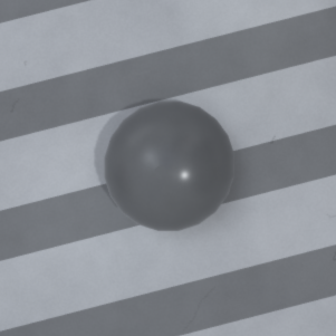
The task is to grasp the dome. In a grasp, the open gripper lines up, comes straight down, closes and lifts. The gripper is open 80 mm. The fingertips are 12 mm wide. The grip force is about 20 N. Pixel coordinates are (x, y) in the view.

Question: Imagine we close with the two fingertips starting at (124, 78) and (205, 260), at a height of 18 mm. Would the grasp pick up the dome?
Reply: No.
